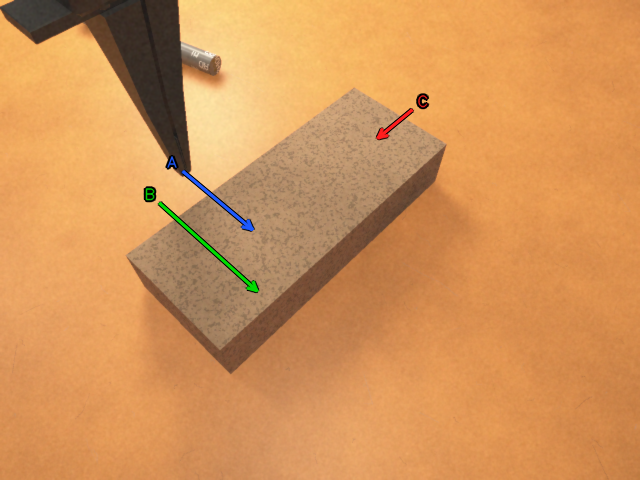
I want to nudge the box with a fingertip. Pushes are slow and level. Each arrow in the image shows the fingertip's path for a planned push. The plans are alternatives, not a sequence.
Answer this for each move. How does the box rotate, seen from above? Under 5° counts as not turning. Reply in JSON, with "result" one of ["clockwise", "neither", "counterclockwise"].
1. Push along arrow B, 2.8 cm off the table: {"result": "counterclockwise"}
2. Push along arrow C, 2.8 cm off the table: {"result": "neither"}
